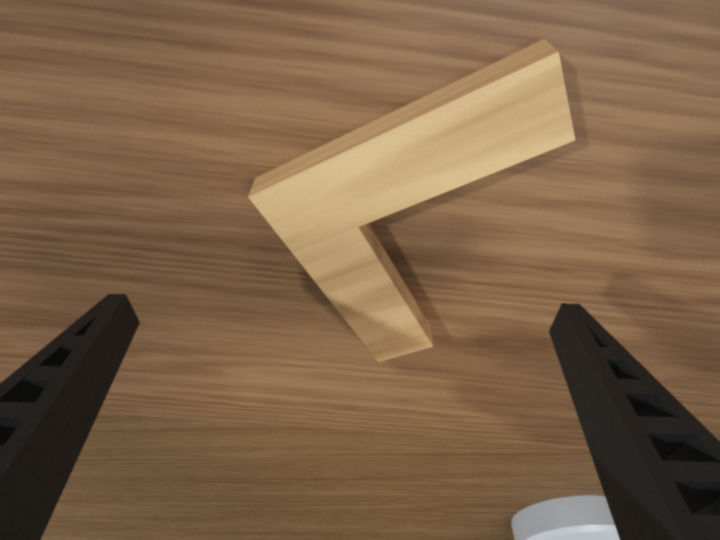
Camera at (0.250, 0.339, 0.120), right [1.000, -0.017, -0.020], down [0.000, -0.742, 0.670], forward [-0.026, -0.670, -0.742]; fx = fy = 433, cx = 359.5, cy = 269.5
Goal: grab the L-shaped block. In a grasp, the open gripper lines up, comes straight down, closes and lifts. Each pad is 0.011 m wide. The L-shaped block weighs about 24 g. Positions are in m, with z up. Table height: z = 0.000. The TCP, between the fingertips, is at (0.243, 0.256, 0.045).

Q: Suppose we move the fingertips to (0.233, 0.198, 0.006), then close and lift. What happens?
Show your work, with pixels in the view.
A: Open fingertips: (199, 336) and (460, 341)
Their height above the table: 0.006 m
Way in: clear.
The fingers overlap it by 0.005 m from their tips.
Width at the pads: 0.025 m
Once gripped, the pads press on it about 5° from head-on.
Weight: about 24 g
Center of mass: (385, 226), 0.058 m horizontally from the middle of where it's gripped
The pads can hold that.
Answer: It's held firmly, and lifts cleanly.

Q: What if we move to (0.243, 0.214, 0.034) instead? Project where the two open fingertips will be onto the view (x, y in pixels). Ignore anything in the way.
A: (191, 368) and (509, 375)

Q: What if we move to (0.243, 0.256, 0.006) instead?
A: (182, 220) and (517, 227)

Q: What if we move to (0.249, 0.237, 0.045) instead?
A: (177, 353) and (556, 362)

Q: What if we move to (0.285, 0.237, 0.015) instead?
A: (313, 283) and (637, 289)

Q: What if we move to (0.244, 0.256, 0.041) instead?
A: (143, 298) and (555, 307)

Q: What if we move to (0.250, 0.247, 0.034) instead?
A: (183, 302) and (556, 310)

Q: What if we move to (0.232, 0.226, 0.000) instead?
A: (182, 275) and (466, 281)
